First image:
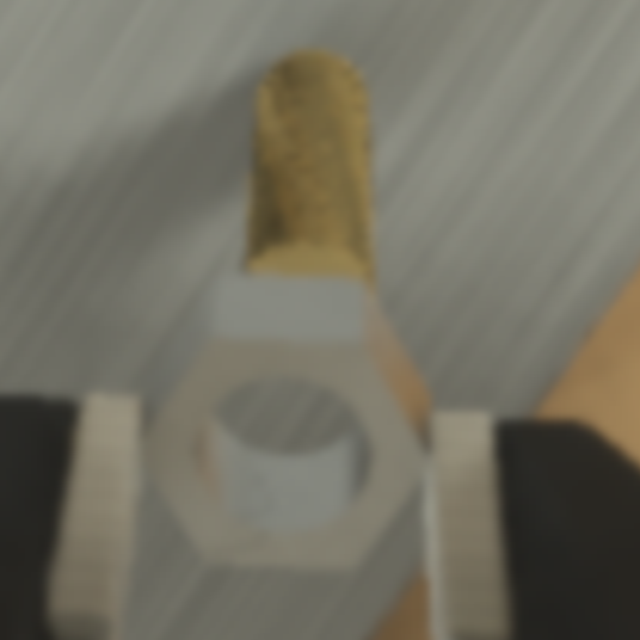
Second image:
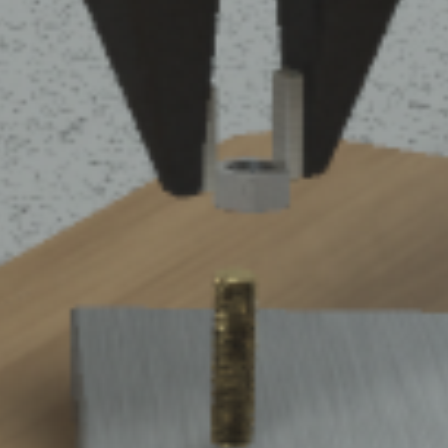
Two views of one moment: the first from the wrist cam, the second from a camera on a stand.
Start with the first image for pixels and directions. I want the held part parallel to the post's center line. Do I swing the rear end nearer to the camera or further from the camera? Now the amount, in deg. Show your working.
If it were straight, the held part would be seen about 28° from end-on
It's seen about 31° from end-on
Its rear end leans 31 - 28 = 3° further from the camera, so its leading end points nearer to the camera
Answer: 3 deg nearer

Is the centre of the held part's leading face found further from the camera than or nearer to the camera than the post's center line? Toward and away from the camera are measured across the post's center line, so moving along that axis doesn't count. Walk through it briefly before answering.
The first image: leading end at (287, 382), post at (308, 306)
The second image: leading end at (250, 203), post at (235, 274)
Let g be the gap along the axis, d the offset away from the first image's camera, and s the offset to the right in the first image
s ≈ -0.7 mm
In the first image it looks 2.9 mm out along the axis: 0.44 g + 0.9 d + 0.01 s = 2.9
In the second image it looks 9.4 mm out along the axis: 0.95 g + 0.26 d - 0.18 s = 9.4
Solving: g = 10.2 mm, d = -1.8 mm
Answer: nearer
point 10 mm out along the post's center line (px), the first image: (305, 422)
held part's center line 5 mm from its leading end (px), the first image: (283, 453)
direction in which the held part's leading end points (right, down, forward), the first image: [0.05, -0.27, 0.96]
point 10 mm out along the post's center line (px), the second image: (237, 203)
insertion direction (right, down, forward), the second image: [0.01, 0.97, 0.23]
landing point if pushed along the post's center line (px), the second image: (248, 277)
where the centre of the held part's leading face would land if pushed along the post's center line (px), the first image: (292, 266)
